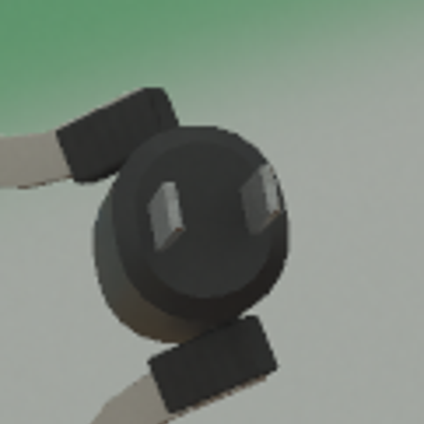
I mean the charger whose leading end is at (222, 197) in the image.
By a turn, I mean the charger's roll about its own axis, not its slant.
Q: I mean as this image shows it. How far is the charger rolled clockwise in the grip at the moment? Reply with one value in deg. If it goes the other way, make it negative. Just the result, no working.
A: 11
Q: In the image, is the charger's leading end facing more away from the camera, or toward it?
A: toward
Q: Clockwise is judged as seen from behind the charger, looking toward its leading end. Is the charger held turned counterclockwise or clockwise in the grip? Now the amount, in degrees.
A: counterclockwise, 11 degrees
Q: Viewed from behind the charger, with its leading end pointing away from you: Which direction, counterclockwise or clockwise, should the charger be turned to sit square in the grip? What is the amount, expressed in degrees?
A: clockwise, 11 degrees
